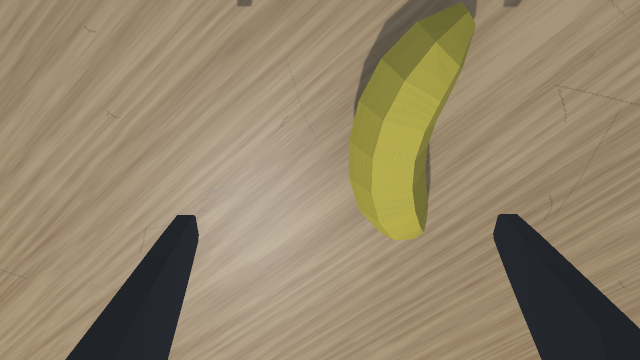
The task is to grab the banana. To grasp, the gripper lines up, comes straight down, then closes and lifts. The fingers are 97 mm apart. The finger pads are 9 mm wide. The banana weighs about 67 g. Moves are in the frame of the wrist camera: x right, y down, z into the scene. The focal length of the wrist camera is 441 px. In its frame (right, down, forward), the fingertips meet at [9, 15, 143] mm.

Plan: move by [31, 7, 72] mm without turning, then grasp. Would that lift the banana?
No

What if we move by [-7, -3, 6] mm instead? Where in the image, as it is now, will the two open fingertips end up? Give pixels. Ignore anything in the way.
[182, 214] and [468, 213]

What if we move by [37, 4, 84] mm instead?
[315, 216] and [503, 215]
